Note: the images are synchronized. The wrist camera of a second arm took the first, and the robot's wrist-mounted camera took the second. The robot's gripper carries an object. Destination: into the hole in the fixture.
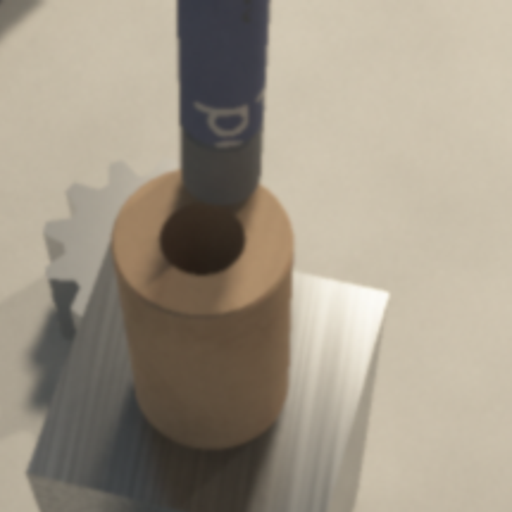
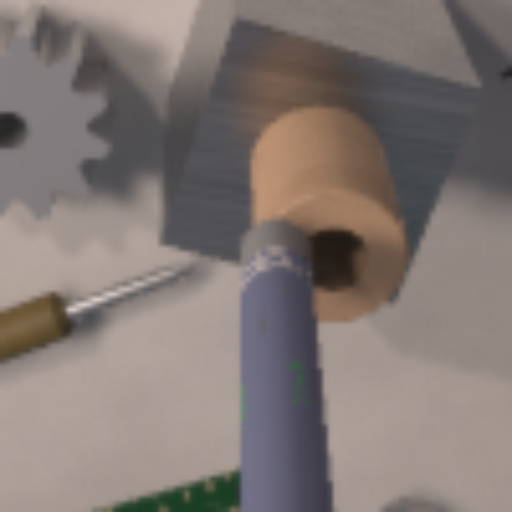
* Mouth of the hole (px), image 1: (202, 239)
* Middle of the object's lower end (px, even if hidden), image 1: (220, 178)
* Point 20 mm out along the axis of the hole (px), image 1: (193, 111)
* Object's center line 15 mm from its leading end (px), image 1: (222, 79)
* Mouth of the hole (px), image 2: (333, 259)
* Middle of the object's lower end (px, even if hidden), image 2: (275, 246)
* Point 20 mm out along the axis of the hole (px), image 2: (346, 334)
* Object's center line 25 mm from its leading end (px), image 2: (279, 334)
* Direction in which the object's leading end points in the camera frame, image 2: [-0.01, -0.37, 0.93]
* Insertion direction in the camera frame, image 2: [-0.04, -0.40, 0.91]
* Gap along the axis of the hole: 0.3 mm
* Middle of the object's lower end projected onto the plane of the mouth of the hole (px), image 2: (275, 245)
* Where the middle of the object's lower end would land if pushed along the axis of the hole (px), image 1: (220, 180)
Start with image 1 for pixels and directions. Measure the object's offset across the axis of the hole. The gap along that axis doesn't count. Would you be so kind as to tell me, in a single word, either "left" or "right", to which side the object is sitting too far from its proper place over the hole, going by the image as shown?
right
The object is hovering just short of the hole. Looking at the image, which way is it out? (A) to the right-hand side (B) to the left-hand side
A
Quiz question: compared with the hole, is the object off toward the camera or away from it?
Away from it
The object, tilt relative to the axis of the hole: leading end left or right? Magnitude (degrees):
2 degrees left
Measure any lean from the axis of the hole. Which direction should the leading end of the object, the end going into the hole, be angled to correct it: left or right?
right
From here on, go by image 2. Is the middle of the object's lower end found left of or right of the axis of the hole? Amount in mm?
7.9 mm left
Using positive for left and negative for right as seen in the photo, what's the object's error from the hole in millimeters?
+7.9 mm
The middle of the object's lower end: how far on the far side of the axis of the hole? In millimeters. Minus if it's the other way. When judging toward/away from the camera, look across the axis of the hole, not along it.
-3.5
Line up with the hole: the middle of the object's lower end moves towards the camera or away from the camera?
Away
